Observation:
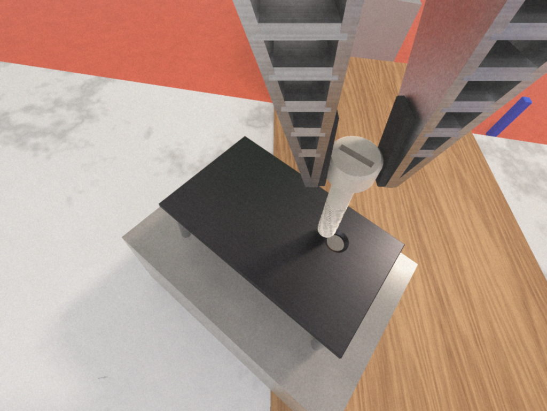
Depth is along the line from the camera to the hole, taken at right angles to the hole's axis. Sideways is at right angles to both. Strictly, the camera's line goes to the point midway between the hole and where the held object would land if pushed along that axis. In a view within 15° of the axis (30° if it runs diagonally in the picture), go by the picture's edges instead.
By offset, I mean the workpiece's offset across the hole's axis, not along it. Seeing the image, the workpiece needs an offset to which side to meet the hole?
The right
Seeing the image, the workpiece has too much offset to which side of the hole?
The left
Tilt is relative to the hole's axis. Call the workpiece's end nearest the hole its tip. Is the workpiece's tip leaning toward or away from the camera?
It's leaning away from the camera.
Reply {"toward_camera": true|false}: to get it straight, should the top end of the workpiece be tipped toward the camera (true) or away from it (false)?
{"toward_camera": false}
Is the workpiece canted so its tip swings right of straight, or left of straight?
Right
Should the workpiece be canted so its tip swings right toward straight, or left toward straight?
Left
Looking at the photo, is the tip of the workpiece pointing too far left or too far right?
It's pointing too far right.
